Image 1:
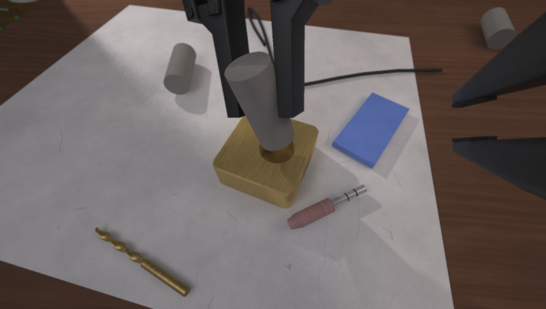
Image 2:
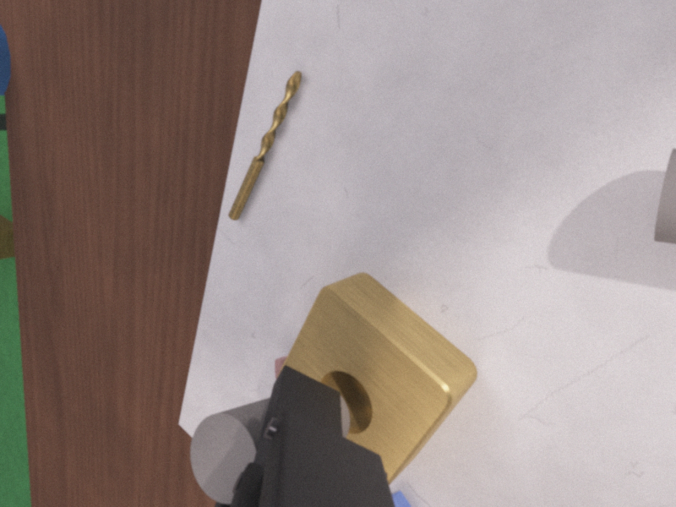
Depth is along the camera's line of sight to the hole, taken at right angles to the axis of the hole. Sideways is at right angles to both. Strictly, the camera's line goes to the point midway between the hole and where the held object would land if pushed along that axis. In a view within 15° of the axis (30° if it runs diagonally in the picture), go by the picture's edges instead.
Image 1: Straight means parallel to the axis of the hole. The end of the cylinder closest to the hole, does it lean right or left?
It leans right.

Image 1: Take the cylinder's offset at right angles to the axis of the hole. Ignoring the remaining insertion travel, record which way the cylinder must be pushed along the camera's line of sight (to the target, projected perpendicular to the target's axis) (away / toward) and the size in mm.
Away, 0.7 mm

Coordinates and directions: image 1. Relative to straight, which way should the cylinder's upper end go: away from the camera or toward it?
Its upper end should go toward the camera.
